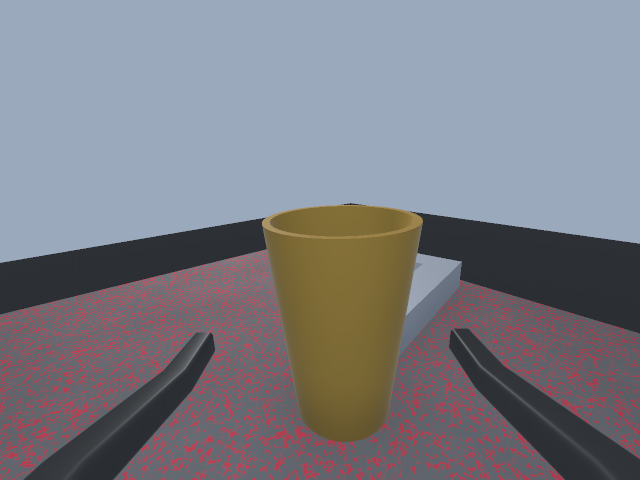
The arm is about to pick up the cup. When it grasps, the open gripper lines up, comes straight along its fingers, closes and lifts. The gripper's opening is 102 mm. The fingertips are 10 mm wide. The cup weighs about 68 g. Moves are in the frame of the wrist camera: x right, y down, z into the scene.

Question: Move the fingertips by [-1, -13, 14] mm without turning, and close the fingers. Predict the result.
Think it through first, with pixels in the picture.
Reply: Open fingertips: [221, 305] and [433, 301]
Their height above the table: 64 mm
Way in: clear.
The fingers overlap it by 25 mm from their tips.
Width at the pads: 61 mm
Once gripped, the pads press on it about 20° from head-on.
Weight: about 68 g
Center of mass: [341, 320]
The pads can hold that.
Answer: It's held firmly, and lifts cleanly.

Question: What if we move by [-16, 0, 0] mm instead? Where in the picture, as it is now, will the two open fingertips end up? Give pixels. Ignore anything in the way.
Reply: [177, 342] and [412, 339]

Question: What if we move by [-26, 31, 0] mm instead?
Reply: [153, 413] and [388, 411]

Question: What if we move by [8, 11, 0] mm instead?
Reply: [231, 367] and [467, 365]

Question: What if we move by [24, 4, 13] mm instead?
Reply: [273, 342] and [488, 339]

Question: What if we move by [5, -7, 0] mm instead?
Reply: [226, 327] and [462, 323]

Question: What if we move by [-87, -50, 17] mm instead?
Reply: [50, 230] and [255, 224]
